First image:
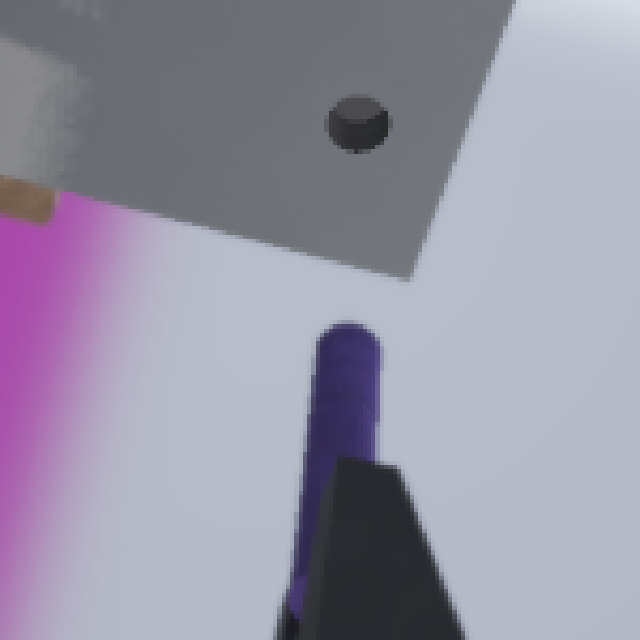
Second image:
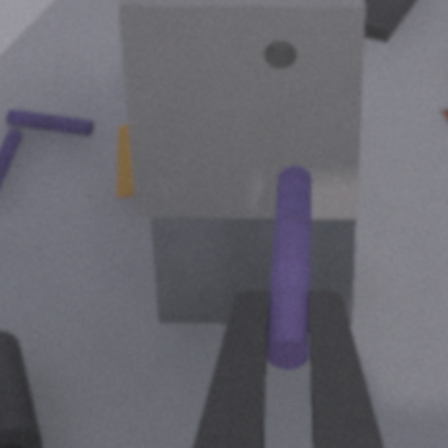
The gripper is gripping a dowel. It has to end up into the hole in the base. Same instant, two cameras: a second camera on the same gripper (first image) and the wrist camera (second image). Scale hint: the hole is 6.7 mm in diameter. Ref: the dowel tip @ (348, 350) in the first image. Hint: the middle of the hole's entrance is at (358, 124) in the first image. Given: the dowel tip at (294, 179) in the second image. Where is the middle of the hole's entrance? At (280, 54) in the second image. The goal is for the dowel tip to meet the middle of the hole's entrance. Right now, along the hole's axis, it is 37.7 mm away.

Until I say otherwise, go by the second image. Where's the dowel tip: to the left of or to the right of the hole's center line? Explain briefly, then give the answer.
Leading end at (294, 179), hole at (280, 54)
Gap along the axis ≈ 37.7 mm
Pushed straight in, it lands at (296, 55)
Its miss has a component of 16.3 px right
Scale that way ≈ 4.88 px/mm
Offset = 16.3 / 4.88 = 3.3 mm
Answer: Right
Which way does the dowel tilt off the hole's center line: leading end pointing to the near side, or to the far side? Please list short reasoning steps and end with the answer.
Leading end at (294, 179)
30 mm back along its center line: (287, 341)
If it were straight, that would be at (292, 333)
The difference has a component of 8.7 px to the far side
At about 5.65 px/mm, that's 8.7 / 5.65 = 1.5 mm
Its back end leans asin(1.5 / 30) = 3° that way, so its leading end points to the near side
Answer: Near side
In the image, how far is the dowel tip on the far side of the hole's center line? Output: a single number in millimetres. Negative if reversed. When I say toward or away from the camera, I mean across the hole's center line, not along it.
0.1
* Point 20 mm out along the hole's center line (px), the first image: (359, 217)
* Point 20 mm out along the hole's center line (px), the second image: (277, 113)
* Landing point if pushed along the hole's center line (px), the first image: (347, 150)
